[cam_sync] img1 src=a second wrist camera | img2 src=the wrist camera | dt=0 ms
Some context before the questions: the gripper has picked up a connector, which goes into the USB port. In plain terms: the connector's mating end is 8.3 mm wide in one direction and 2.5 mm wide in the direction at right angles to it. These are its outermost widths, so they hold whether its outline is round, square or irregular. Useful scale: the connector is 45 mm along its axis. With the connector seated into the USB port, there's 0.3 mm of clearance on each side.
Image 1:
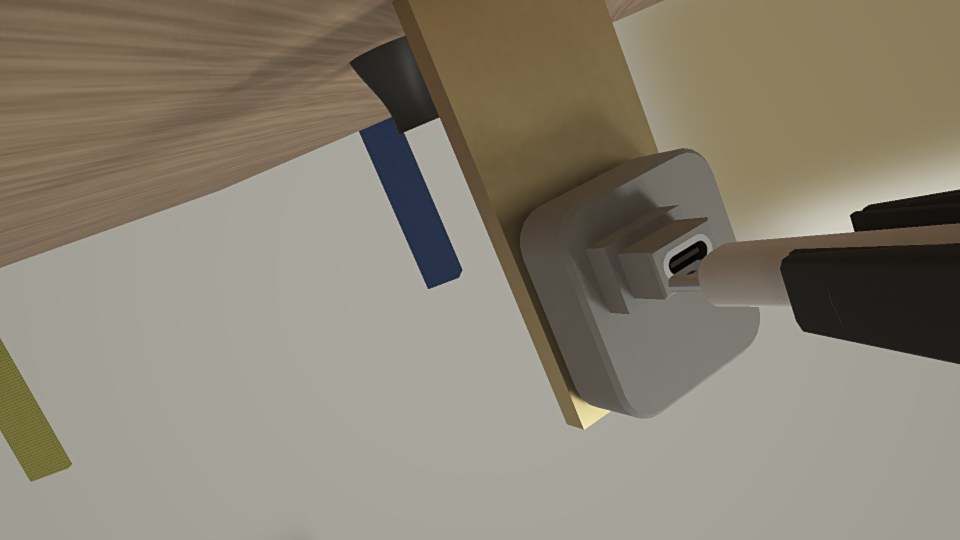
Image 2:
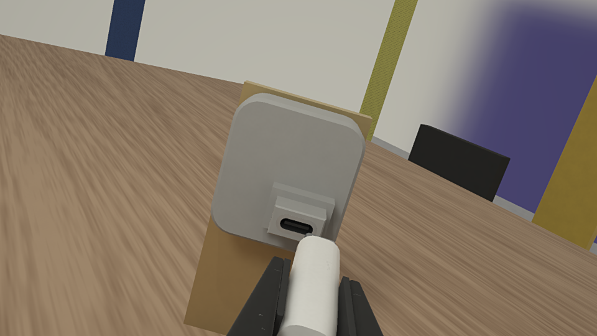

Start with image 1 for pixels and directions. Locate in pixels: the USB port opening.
(688, 257)
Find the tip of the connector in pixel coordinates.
(685, 275)
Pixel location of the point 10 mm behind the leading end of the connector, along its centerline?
(738, 273)
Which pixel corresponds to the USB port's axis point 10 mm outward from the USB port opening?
(735, 256)
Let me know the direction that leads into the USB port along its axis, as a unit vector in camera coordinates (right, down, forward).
[-0.47, 0.00, 0.88]
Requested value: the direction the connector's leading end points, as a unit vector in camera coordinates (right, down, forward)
[-0.52, 0.03, 0.85]
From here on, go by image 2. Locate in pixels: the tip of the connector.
(320, 241)
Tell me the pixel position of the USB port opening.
(296, 226)
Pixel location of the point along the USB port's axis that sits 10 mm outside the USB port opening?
(294, 242)
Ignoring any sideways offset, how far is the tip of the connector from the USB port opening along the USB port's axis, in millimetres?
5.4 mm
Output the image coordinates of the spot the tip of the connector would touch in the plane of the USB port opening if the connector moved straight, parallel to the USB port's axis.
(320, 232)
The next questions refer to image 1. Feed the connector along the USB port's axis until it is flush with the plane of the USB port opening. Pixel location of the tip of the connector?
(661, 275)
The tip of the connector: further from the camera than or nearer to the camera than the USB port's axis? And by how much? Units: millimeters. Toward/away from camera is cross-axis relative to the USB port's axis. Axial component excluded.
5.8 mm nearer
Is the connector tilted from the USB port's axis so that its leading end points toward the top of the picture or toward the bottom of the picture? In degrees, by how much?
2 degrees down
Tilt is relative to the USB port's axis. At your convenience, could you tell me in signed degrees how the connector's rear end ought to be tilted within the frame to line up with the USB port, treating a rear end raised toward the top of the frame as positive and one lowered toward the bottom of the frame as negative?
-2°
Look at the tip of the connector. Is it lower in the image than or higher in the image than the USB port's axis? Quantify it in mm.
2.9 mm lower
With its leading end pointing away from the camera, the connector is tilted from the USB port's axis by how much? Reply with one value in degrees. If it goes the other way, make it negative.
-3
